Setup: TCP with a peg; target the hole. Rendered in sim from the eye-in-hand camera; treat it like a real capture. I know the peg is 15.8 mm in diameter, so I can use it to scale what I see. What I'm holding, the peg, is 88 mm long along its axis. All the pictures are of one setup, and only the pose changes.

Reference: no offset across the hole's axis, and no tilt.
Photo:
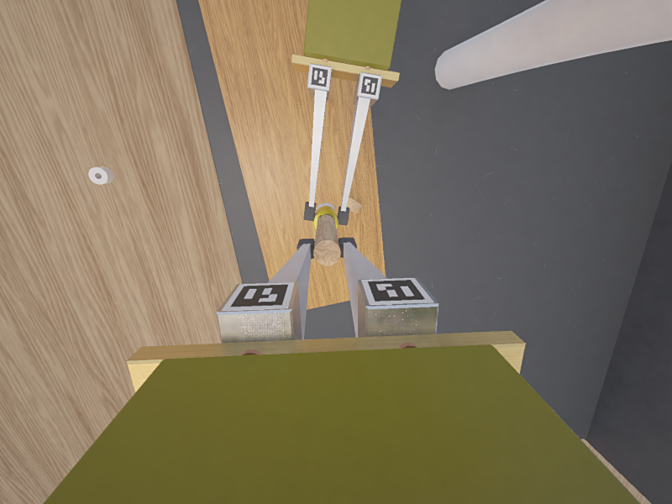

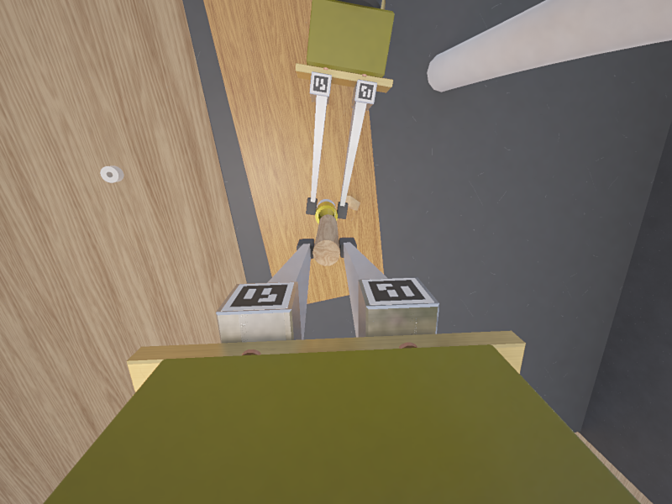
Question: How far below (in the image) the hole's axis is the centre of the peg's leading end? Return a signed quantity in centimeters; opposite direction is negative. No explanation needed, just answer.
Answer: 0.1
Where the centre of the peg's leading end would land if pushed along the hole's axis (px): (327, 217)

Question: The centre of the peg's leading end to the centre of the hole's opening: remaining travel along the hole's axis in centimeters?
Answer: Hard to tell when looking along the axis: roughly 1.1 to 4 cm. A look from the side would help.

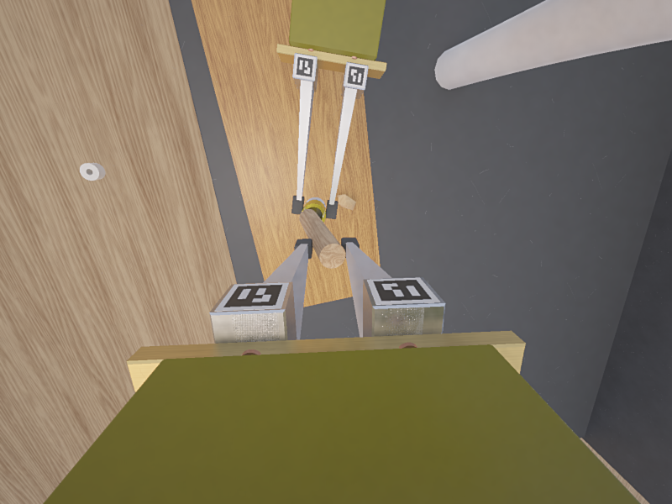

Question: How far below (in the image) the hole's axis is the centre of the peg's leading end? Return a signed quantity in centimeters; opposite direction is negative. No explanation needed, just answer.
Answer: 0.1
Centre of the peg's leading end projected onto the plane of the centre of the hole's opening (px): (308, 217)

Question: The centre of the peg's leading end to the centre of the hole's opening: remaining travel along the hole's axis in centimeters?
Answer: Hard to tell when looking along the axis: roughly 0 to 1.4 cm. A look from the side would help.
